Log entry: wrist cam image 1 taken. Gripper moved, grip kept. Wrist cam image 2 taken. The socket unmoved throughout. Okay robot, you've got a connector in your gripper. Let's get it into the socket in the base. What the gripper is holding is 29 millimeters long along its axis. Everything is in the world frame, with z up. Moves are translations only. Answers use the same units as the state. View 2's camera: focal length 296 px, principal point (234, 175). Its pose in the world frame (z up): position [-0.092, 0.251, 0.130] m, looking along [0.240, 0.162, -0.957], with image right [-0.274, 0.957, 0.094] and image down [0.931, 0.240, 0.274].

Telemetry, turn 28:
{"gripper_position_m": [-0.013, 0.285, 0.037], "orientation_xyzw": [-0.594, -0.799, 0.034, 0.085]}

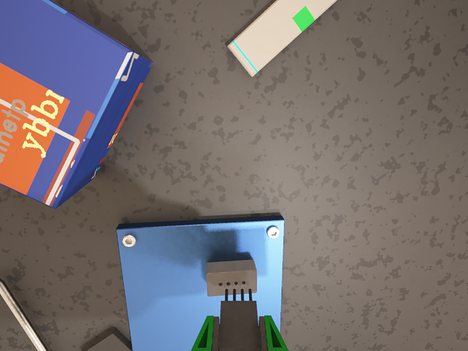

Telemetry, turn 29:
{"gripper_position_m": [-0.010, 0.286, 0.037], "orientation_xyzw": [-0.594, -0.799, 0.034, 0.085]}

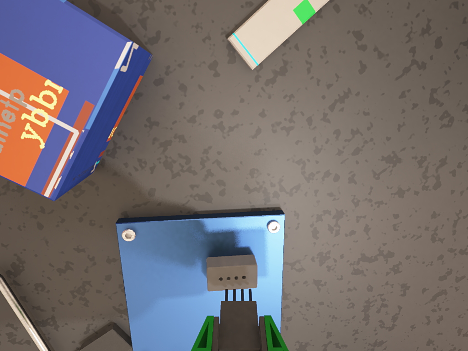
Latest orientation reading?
[-0.594, -0.799, 0.034, 0.085]
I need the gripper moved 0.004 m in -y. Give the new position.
[-0.010, 0.282, 0.037]
